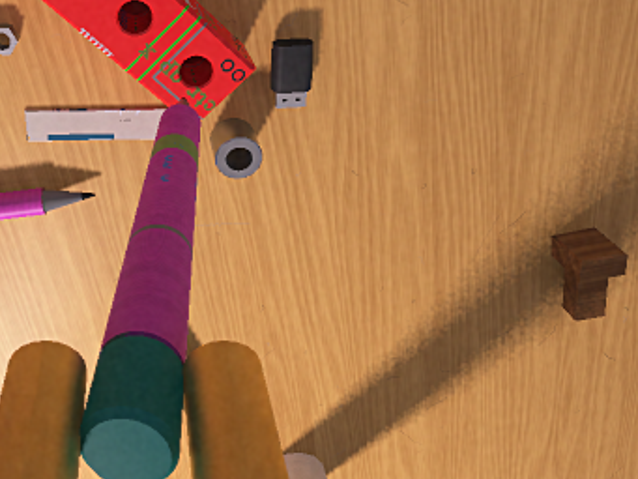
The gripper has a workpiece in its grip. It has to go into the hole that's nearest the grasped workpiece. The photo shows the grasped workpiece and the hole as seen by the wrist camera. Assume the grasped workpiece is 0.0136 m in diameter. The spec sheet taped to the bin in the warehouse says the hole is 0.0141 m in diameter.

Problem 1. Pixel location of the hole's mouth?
(196, 71)

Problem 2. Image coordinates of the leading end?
(184, 98)

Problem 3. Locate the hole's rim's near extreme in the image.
(193, 56)

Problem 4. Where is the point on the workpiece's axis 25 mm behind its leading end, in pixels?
(180, 122)

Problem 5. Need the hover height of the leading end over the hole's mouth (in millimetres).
27.1

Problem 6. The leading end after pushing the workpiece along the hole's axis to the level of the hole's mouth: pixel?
(179, 72)

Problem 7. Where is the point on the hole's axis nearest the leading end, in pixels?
(203, 98)

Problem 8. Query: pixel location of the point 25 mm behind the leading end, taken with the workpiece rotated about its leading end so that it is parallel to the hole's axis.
(190, 129)

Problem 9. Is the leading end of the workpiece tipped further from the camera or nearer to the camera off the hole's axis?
further

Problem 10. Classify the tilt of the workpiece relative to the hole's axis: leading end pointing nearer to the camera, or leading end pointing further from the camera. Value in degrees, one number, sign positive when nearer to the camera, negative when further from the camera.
-8.0

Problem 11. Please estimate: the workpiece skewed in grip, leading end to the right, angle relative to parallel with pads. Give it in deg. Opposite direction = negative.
7.6

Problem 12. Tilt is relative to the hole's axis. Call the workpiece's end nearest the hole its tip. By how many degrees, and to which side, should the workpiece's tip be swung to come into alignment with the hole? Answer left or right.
5.8 degrees, left

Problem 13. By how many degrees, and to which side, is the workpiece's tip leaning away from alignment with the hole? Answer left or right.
5.8 degrees, right

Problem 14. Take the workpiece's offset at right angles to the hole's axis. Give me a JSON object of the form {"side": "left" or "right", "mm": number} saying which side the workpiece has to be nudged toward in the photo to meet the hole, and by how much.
{"side": "right", "mm": 7.1}
